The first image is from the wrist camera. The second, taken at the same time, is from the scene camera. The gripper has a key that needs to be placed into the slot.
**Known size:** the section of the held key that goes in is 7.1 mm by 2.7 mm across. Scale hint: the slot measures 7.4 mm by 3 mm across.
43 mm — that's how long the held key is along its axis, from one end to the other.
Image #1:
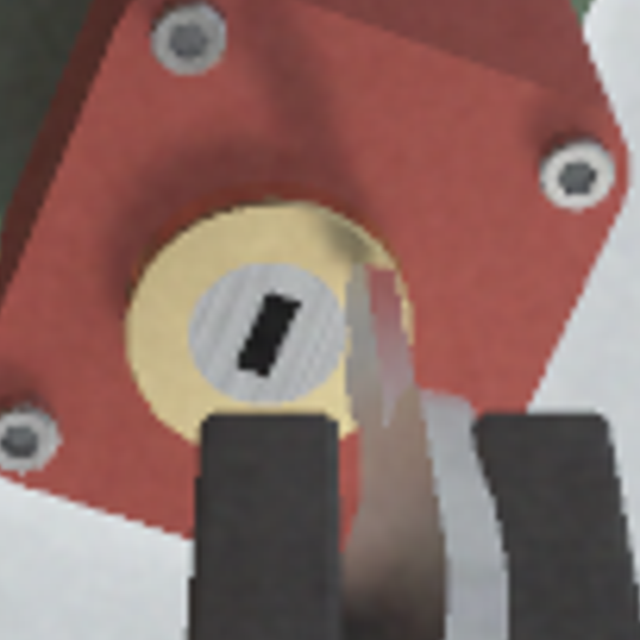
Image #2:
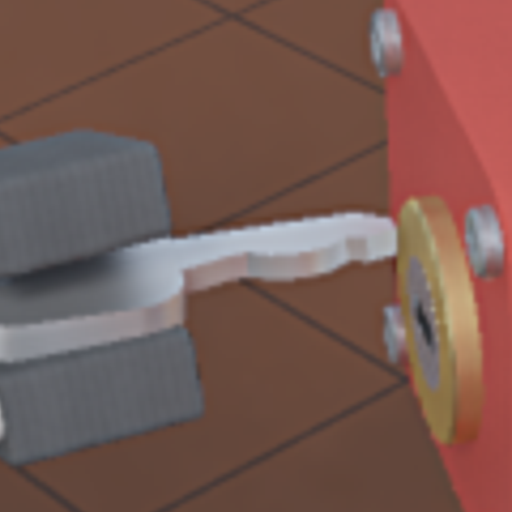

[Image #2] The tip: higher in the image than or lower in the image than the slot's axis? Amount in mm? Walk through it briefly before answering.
Tip at (394, 236), slot at (424, 323)
Gap along the axis ≈ 0.9 mm
Pushed straight in, it lands at (403, 234)
Its miss has a component of 90.8 px toward the top of the picture
Scale that way ≈ 10.41 px/mm
Offset = 90.8 / 10.41 = 8.7 mm
=> 8.7 mm higher
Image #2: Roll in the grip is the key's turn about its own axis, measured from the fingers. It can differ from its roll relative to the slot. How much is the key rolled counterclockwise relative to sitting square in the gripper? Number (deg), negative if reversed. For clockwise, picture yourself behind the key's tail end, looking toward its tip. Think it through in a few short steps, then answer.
Across its tip, its midline runs from (393, 224) to (394, 248)
Square in the fingers, that would run from (393, 222) to (395, 249)
So it's rolled about 17° clockwise
=> -17
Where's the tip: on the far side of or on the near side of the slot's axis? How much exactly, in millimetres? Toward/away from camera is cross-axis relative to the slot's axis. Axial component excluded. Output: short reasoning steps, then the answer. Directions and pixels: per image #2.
Image #2: tip at (394, 236), slot at (424, 323)
Image #1: tip at (363, 280), slot at (267, 333)
Let g be the gap along the axis, d the offset away from image #2's camera, and s the offset downward in image #2
s ≈ -8.7 mm
In image #2 it looks 1.5 mm out along the axis: 0.98 g + 0.18 d = 1.5
In image #1 it looks -3.5 mm out along the axis: 0.61 g - 0.78 d + 0.14 s = -3.5
Solving: g = 0.9 mm, d = 3.6 mm
=> 3.6 mm to the far side
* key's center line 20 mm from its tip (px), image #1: (389, 471)
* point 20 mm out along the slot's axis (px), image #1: (272, 530)
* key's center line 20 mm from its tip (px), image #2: (190, 266)
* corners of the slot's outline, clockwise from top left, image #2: (414, 289), (432, 330), (433, 357), (415, 316)
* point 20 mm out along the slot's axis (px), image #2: (218, 357)
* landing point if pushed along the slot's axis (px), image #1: (363, 272)
